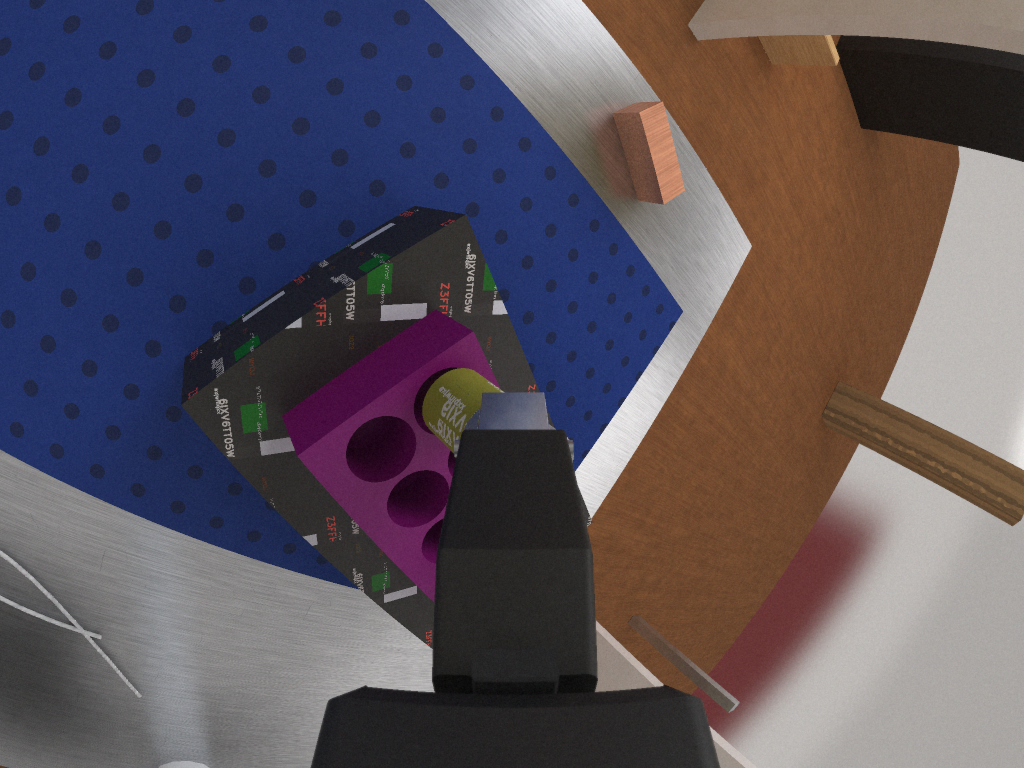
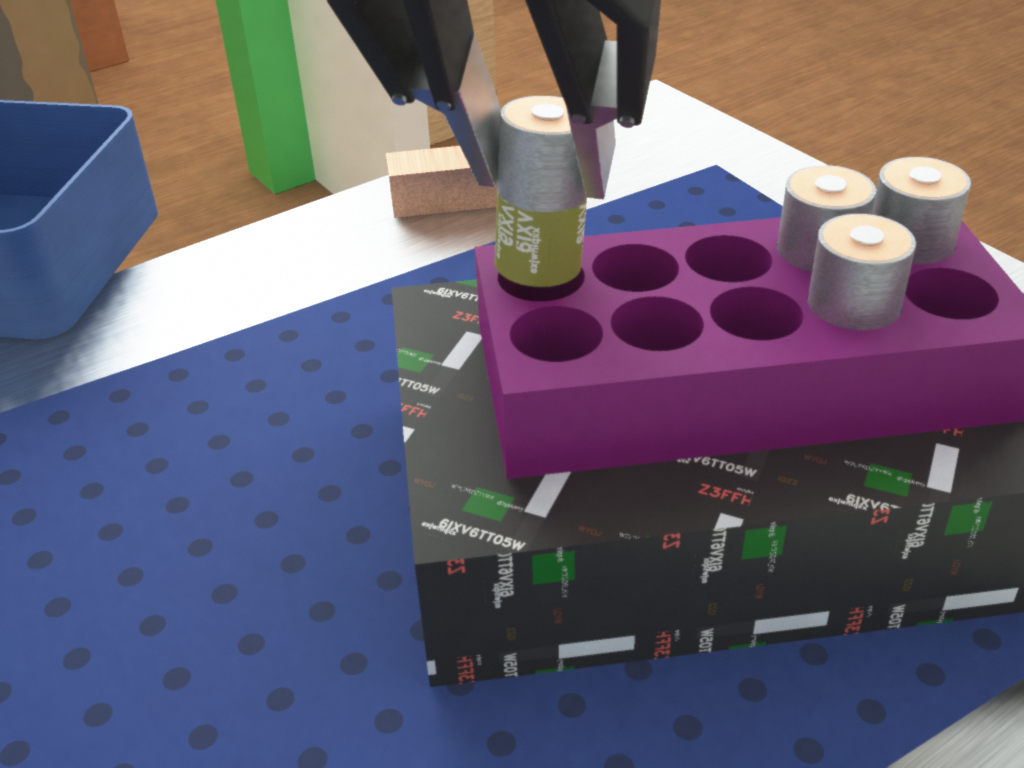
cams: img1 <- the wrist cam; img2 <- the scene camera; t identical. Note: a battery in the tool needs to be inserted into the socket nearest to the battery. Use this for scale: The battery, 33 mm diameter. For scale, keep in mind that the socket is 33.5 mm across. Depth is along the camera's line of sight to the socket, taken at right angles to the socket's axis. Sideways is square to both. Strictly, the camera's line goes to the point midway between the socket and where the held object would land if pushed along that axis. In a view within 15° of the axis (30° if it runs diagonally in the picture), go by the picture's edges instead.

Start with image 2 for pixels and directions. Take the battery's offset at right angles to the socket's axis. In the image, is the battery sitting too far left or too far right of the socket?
Left
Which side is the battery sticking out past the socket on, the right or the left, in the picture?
left
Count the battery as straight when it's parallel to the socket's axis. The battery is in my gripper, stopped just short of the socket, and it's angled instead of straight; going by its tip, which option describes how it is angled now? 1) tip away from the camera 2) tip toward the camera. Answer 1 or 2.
2
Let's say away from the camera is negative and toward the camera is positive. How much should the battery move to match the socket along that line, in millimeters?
+2 mm
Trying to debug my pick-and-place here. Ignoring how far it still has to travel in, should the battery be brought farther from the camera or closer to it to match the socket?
Closer
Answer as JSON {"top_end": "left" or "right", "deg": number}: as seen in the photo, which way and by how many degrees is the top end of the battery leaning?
{"top_end": "right", "deg": 4}
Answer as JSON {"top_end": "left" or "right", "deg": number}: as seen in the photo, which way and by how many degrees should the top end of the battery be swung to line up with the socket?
{"top_end": "left", "deg": 4}
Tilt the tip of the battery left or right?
Right
